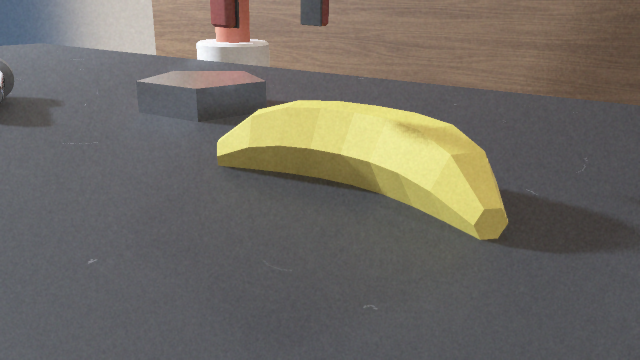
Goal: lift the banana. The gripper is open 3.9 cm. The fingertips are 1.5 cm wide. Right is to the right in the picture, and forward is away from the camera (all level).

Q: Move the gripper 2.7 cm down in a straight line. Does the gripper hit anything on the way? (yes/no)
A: no
